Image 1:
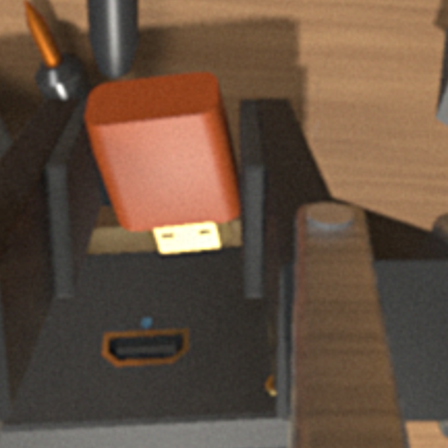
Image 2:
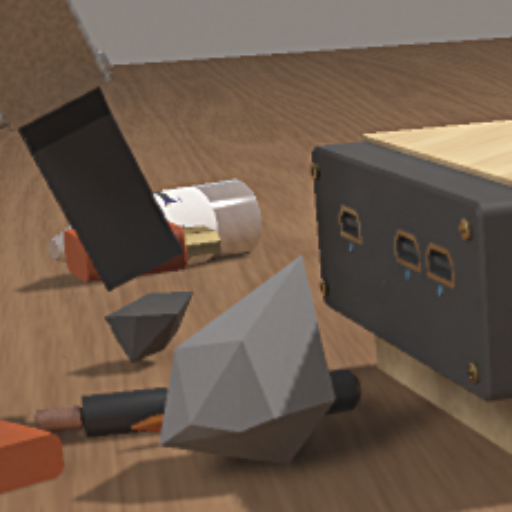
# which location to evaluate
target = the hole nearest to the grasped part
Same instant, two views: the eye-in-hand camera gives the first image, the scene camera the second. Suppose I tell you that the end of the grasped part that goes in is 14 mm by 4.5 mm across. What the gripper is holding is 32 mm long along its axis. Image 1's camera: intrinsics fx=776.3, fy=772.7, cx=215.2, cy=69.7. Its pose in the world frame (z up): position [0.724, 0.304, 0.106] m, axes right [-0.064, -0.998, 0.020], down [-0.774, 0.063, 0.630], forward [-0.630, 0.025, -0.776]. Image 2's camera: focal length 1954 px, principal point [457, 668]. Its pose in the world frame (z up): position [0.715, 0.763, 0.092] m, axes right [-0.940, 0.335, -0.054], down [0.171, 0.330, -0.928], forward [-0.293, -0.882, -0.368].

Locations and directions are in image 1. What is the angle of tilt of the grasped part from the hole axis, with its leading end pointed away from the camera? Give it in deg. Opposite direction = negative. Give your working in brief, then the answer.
If it were straight, the grasped part would be seen about 39° from end-on
It's seen about 40° from end-on
Its rear end leans 40 - 39 = 1° away from the camera, so its leading end points towards the camera
Answer: -1
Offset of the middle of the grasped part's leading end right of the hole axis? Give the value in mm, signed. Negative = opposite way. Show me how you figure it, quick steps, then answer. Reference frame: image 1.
Leading end at [191, 239], hole at [145, 347]
Gap along the axis ≈ 30.1 mm
Pushed straight in, it lands at [204, 337]
Its miss has a component of 59.5 px right
Scale that way ≈ 5.19 px/mm
Offset = 59.5 / 5.19 = 11.5 mm
Answer: 11.5
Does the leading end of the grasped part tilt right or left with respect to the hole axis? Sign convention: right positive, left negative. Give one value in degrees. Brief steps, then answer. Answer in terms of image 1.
Leading end at [191, 239]
30 mm back along its center line: [155, 109]
If it were straight, that would be at [173, 109]
The difference has a component of 18.2 px left
At about 6.86 px/mm, that's 18.2 / 6.86 = 2.7 mm
Its rear end leans asin(2.7 / 30) = 5° that way, so its leading end points right
Answer: 5
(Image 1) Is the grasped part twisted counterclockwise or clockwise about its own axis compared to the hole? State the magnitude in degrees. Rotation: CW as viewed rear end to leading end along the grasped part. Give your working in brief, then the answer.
Across its leading end, its midline runs from [150, 243] to [231, 235]
Matched to the hole, that would run from [150, 244] to [231, 234]
So it's rolled about 1° clockwise
Answer: clockwise, 1 degree
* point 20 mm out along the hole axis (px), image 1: [131, 286]
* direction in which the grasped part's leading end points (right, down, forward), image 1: [0.16, 0.77, 0.62]
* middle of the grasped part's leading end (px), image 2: [211, 237]
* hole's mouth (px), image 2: [350, 224]
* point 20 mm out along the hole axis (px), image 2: [266, 233]
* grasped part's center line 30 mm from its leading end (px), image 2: [85, 254]
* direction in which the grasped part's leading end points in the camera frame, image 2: [0.91, -0.21, 0.37]
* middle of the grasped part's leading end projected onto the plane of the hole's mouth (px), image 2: [336, 224]
